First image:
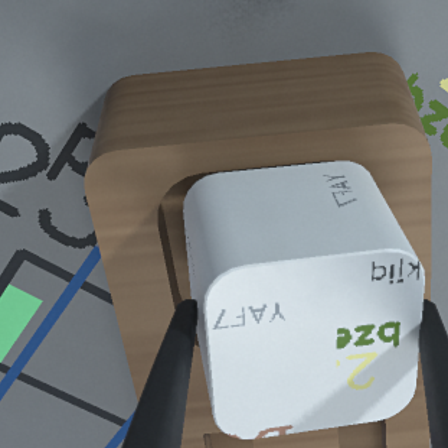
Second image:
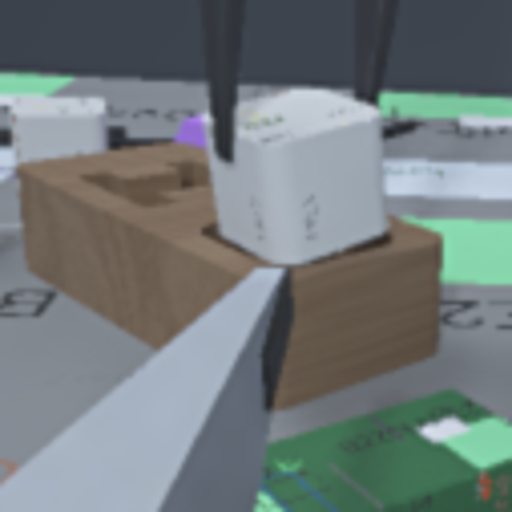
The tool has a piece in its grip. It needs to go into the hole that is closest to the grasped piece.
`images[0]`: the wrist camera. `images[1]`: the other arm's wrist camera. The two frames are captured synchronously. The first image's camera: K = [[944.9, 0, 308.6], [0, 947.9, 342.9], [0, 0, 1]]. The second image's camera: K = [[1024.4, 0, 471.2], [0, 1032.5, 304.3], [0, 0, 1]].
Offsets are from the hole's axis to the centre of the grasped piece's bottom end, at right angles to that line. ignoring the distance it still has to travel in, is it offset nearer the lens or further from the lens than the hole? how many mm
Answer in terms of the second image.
nearer the lens, 4.3 mm
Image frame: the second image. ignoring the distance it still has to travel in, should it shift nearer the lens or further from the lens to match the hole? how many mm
further from the lens, 4.3 mm
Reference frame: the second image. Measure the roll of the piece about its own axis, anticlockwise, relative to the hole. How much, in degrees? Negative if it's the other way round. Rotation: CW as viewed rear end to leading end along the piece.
-4
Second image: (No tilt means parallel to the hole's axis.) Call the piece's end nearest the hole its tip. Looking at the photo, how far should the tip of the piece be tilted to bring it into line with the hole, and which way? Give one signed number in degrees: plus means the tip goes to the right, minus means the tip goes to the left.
-6°
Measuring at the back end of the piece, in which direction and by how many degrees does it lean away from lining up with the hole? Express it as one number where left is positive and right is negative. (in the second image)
+6°
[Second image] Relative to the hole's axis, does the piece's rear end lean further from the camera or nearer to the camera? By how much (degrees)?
nearer, 5°
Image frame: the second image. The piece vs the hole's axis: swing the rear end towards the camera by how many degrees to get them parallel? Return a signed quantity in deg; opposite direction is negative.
-5
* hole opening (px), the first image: (275, 264)
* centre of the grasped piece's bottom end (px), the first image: (281, 251)
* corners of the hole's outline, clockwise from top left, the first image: (148, 178), (380, 155), (385, 338), (184, 358)
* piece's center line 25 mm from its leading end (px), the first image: (310, 333)
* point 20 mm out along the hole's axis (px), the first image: (279, 330)
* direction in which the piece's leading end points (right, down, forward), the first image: [-0.21, -0.59, 0.78]
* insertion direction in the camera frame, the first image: [-0.06, -0.62, 0.78]
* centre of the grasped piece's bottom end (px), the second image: (304, 229)
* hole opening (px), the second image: (298, 234)
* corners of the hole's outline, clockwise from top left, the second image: (185, 228), (311, 203), (409, 240), (281, 272)
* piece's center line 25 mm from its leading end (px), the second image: (293, 131)
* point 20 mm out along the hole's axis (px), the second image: (298, 156)
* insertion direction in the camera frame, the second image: [-0.06, 0.93, 0.36]
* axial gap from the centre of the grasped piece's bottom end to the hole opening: 0.0027 m
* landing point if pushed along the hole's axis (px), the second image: (304, 239)
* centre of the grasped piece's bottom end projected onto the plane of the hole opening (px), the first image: (280, 243)
